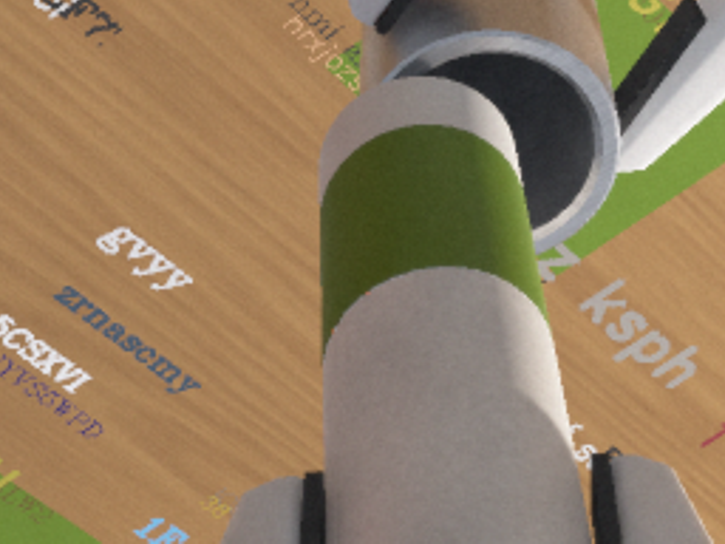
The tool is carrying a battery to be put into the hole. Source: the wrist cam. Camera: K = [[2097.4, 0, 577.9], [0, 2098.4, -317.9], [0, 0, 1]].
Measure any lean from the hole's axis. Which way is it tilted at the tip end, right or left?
left
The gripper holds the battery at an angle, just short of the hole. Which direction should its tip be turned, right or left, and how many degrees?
Right, 3 degrees
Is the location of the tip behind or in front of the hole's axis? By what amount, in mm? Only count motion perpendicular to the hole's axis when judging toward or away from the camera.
0 mm
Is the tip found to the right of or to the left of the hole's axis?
left
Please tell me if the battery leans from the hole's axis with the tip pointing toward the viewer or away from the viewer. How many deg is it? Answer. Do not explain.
away, 1 degree
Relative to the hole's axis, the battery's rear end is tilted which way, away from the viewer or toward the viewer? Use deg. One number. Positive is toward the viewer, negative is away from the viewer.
+1
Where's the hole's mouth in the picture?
[489, 151]
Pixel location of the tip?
[417, 162]
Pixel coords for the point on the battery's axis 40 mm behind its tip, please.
[446, 433]
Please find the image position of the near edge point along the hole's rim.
[485, 56]
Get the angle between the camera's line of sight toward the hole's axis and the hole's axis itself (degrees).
30 degrees
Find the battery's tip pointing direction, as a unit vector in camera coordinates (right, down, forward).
[-0.13, -0.29, 0.95]
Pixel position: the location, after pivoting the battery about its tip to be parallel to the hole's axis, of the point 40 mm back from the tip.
[421, 440]
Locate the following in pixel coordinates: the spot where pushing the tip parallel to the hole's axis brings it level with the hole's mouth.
[417, 153]
